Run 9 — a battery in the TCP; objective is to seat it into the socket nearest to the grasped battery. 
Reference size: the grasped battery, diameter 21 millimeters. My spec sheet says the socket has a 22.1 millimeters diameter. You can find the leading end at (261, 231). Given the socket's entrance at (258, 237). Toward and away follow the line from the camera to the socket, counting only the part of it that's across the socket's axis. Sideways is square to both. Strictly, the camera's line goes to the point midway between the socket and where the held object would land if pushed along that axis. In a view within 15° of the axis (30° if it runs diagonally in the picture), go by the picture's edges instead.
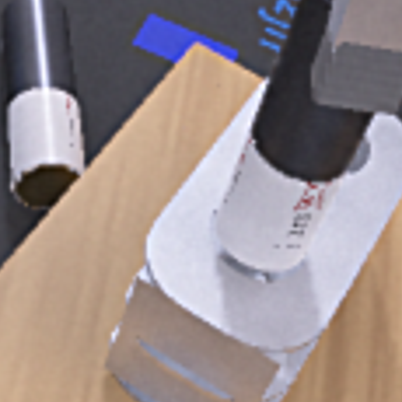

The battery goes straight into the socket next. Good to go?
Yes. It's lined up and straight, so push it straight in.
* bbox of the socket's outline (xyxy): [209, 197, 307, 280]
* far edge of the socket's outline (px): (274, 203)
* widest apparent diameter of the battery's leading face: 99 px
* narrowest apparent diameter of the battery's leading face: 74 px
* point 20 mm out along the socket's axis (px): (286, 177)
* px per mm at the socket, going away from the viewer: 3.5
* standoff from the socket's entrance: 2.1 mm
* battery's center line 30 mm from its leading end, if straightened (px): (304, 137)
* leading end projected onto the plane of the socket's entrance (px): (258, 237)
